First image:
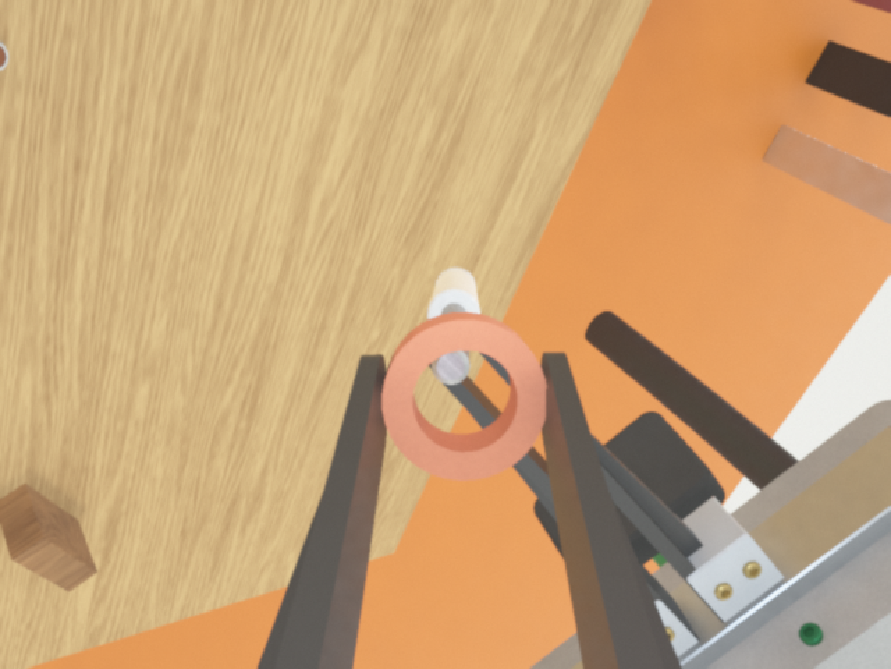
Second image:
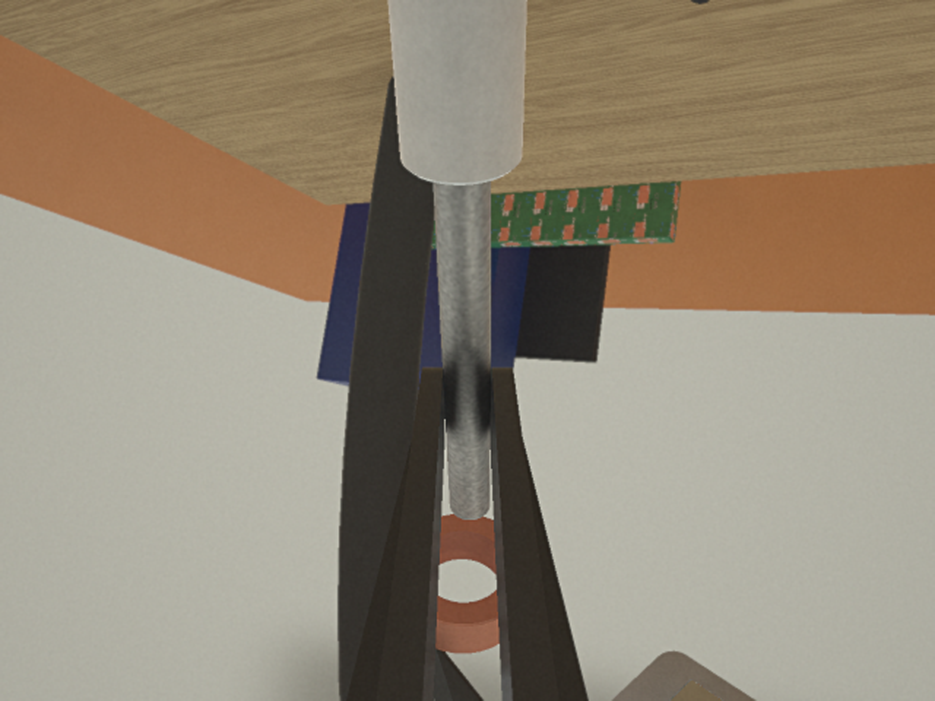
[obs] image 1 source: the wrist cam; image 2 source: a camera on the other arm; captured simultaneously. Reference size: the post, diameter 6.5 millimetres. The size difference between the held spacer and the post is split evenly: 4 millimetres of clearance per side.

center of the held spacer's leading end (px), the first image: (461, 387)
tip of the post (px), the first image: (450, 367)
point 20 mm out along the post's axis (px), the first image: (448, 397)
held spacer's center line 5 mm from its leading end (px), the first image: (463, 396)
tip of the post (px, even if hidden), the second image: (470, 507)
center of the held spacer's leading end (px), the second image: (463, 565)
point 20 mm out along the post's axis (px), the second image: (471, 579)
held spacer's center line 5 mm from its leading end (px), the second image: (462, 582)
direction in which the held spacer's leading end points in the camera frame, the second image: [0.02, -0.79, -0.61]
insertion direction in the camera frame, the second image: [-0.02, -0.77, -0.64]
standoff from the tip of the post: 14 mm
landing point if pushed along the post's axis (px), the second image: (461, 513)
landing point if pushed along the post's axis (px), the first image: (461, 367)
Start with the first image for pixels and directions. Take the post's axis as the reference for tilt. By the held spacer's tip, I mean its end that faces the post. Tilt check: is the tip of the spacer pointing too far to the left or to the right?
left
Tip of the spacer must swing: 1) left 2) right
2
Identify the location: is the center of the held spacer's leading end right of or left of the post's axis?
right
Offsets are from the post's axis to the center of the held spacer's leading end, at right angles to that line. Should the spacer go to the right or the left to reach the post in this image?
The left
